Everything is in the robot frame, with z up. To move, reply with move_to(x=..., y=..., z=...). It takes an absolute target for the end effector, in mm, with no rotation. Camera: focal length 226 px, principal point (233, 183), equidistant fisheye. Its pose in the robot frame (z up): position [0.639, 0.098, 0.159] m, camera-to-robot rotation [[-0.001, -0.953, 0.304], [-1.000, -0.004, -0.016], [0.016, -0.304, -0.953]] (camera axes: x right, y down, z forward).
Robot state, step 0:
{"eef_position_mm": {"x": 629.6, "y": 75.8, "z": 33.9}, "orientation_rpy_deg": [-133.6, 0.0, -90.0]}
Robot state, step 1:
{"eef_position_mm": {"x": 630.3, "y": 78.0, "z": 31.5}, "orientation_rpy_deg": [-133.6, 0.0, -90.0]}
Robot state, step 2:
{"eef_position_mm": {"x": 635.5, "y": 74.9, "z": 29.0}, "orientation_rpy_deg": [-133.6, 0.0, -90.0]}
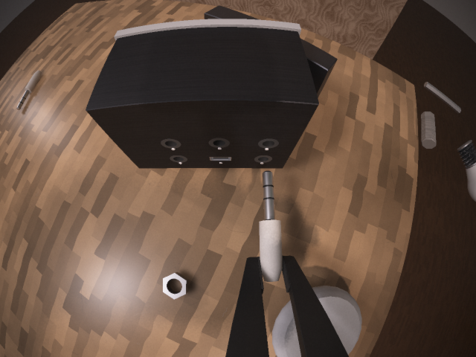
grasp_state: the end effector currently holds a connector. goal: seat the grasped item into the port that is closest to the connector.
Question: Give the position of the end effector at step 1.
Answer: {"x": 630.3, "y": 78.0, "z": 31.5}
